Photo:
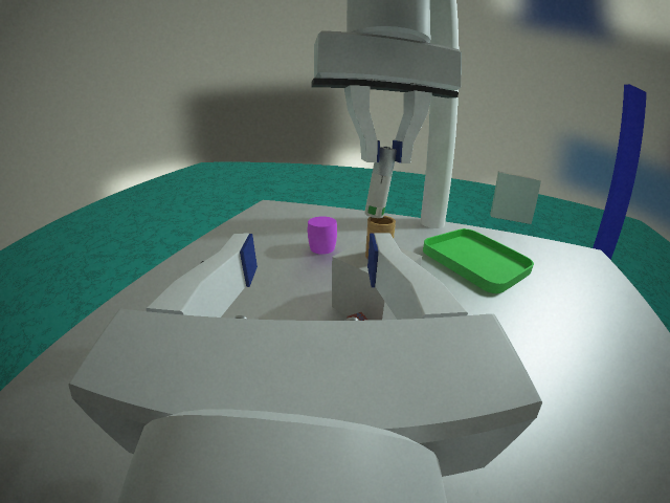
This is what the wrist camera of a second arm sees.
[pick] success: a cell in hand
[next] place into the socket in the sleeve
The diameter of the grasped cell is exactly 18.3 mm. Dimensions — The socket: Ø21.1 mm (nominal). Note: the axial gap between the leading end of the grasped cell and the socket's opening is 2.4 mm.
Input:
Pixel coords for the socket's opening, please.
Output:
(381,219)
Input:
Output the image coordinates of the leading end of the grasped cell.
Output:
(373,215)
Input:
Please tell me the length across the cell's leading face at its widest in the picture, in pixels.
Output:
19 px
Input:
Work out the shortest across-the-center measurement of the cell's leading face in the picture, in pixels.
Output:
6 px
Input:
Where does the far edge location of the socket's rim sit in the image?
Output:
(381,216)
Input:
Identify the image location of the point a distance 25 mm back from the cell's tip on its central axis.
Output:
(378,190)
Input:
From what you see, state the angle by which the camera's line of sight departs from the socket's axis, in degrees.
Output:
69 degrees
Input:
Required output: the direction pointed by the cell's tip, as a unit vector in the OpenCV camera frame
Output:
[-0.14, 0.89, 0.43]
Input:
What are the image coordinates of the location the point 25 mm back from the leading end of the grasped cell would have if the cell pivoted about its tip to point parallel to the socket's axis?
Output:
(375,189)
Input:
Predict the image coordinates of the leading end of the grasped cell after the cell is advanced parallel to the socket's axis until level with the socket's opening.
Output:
(373,217)
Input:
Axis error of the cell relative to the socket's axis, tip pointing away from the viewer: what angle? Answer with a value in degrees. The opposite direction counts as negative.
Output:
-2
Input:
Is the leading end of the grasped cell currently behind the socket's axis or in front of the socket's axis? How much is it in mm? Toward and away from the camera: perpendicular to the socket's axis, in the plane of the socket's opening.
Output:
Can't tell exactly from this view: somewhere between 2 mm behind and 14 mm behind. I'd look again from closer, or from another side.
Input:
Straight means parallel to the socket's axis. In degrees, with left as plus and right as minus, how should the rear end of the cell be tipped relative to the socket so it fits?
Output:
+7°
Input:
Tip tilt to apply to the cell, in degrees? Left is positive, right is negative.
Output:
-7°
